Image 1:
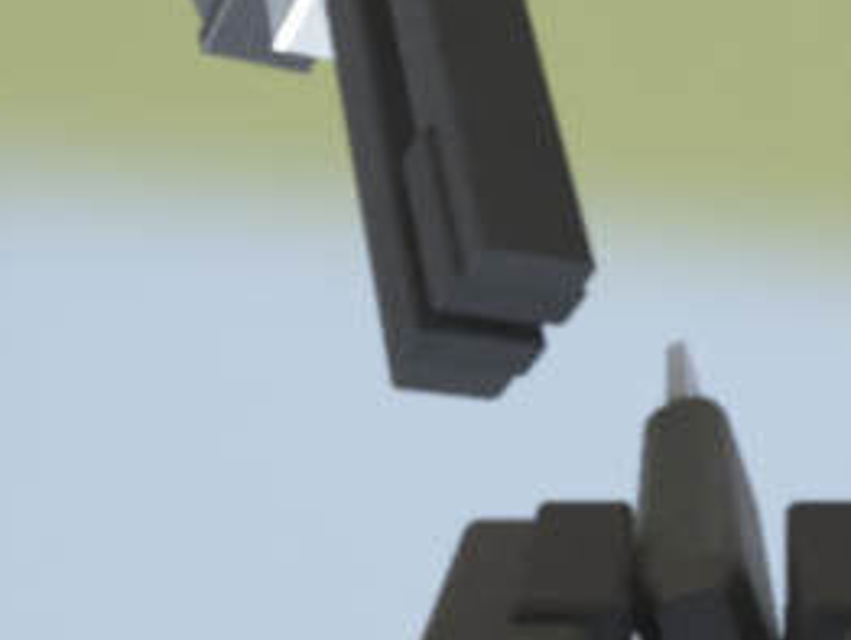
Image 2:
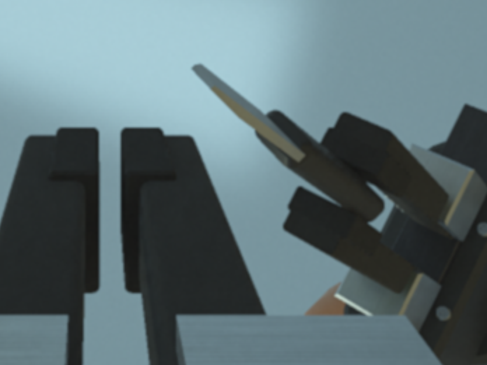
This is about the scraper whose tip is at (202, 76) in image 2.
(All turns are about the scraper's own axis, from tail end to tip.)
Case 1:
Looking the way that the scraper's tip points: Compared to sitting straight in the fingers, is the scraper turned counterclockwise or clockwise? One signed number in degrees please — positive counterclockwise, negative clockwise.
18
